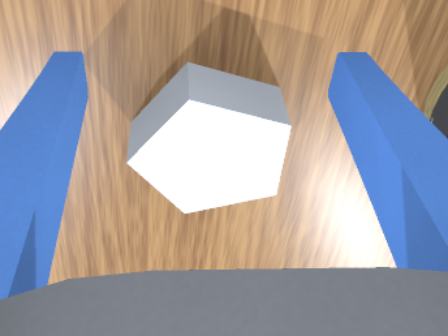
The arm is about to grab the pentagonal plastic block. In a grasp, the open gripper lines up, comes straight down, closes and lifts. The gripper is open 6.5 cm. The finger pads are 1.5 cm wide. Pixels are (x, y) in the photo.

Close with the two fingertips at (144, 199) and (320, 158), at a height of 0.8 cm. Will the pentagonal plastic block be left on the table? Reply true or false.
false
